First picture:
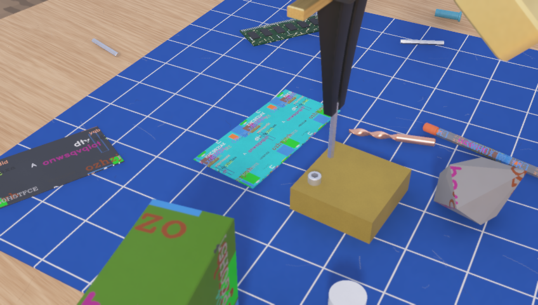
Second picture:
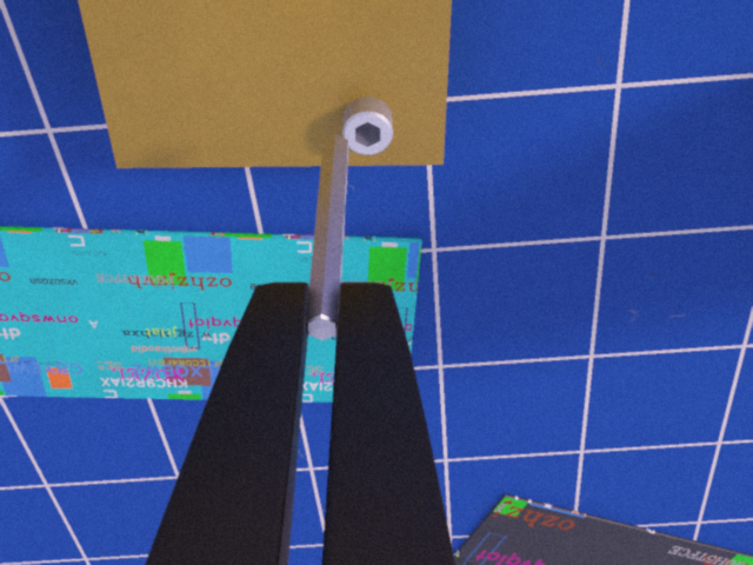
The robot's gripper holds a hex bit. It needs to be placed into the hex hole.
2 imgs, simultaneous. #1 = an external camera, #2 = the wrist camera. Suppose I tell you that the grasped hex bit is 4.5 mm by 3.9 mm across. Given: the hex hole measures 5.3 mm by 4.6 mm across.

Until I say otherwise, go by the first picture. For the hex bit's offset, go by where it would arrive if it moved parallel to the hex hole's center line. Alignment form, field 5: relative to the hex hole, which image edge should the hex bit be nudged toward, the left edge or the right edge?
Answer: Left edge

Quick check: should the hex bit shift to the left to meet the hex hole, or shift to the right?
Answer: It should shift to the left.

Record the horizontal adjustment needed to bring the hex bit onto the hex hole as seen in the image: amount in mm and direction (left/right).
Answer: 9 mm left
